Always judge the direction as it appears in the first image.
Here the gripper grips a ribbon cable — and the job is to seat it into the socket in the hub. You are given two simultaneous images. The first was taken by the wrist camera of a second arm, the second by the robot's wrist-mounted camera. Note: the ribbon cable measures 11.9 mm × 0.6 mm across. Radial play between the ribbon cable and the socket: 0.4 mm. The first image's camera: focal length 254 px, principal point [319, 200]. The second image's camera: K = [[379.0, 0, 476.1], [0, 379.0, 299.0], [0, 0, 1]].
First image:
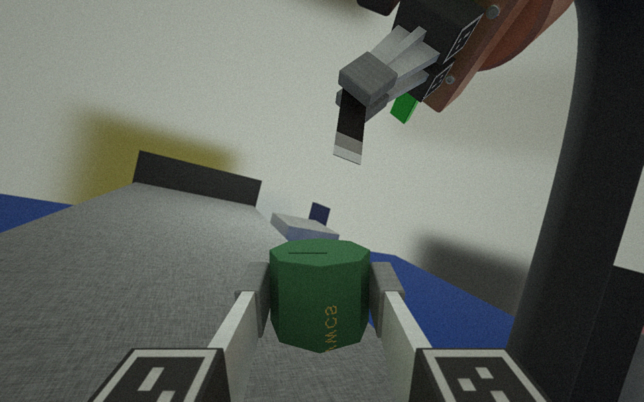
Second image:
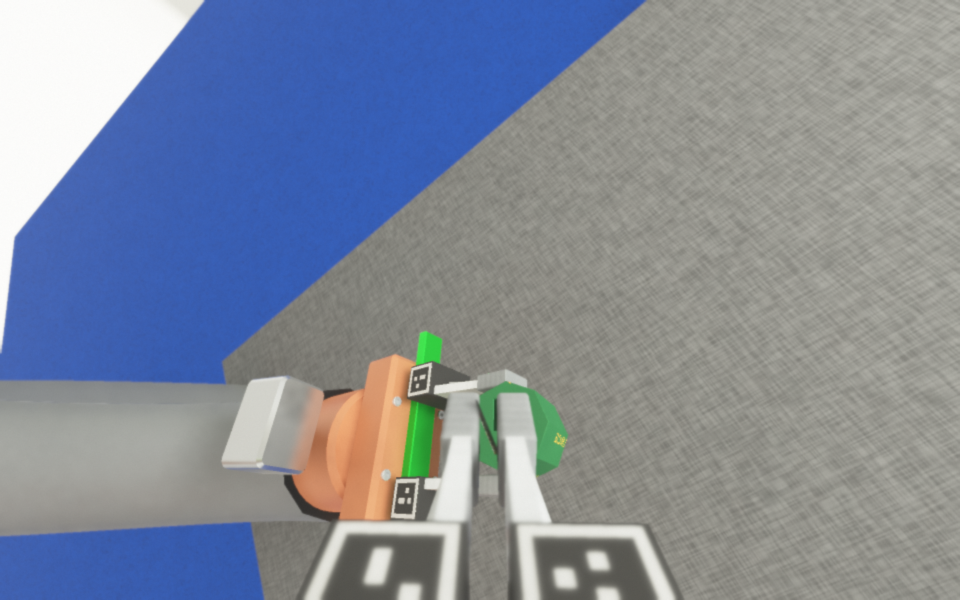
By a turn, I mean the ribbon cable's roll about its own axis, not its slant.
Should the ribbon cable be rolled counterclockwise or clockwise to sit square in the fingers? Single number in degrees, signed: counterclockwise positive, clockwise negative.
24
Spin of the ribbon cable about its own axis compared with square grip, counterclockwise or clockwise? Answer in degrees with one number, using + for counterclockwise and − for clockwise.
-24
